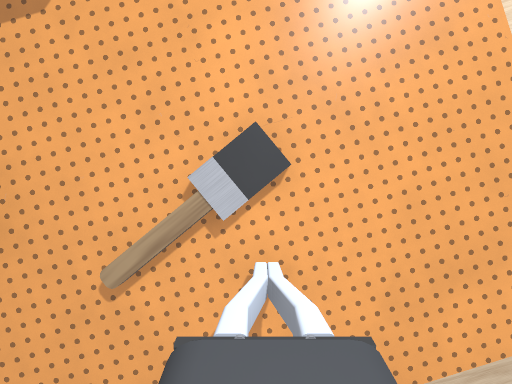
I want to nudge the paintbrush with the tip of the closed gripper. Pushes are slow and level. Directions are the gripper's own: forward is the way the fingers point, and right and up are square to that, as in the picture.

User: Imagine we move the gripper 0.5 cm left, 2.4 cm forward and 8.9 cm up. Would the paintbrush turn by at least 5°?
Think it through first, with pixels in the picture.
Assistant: The push goes from (266, 272) to (260, 159).
In the picture, it goes mostly up.
The center of mass is at (207, 198).
The push's line passes right of the center of mass.
Pushing up, right of the center of mass, turns it counterclockwise.
Answer: Yes.
